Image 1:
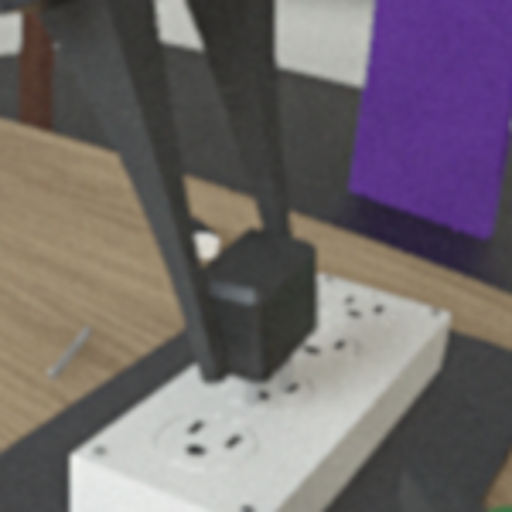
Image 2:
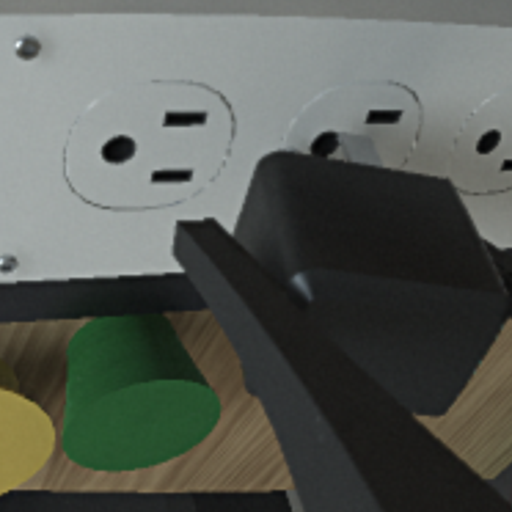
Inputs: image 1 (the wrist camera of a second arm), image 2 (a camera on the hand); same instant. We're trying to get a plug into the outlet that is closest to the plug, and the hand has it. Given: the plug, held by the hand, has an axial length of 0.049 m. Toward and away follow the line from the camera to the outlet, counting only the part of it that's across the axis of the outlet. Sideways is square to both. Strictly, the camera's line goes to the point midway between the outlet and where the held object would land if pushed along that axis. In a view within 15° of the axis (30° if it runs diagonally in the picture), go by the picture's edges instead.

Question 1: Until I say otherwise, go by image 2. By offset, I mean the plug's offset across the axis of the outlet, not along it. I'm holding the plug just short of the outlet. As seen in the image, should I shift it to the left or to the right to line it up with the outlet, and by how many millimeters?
To the right, 7 mm

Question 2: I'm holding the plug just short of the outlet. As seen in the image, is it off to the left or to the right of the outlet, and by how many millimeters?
To the left, 7 mm

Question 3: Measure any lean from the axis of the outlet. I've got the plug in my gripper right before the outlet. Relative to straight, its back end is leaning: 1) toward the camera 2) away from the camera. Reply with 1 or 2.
1

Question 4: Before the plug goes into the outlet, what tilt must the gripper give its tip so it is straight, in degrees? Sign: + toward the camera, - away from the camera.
+11.6°

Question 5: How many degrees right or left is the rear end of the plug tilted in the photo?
5.9° left.

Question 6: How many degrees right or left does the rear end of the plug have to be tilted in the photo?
5.9° right.

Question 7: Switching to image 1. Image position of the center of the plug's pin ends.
(262, 391)

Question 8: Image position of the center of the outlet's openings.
(268, 388)

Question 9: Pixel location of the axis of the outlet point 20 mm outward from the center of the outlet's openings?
(275, 332)

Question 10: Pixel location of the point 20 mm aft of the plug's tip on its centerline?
(258, 340)

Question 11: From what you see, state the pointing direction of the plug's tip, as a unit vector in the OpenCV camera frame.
[0.13, 0.74, 0.66]

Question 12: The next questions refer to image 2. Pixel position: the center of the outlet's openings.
(351, 144)

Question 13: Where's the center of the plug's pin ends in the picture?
(317, 161)

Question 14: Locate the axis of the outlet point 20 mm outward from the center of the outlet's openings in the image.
(397, 218)

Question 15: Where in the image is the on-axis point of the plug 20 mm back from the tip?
(342, 231)

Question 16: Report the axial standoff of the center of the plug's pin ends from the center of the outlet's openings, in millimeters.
3

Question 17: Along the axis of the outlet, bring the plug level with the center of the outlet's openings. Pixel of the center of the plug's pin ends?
(311, 151)

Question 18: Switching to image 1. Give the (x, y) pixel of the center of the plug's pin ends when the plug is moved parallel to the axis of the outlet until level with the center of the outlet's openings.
(261, 399)
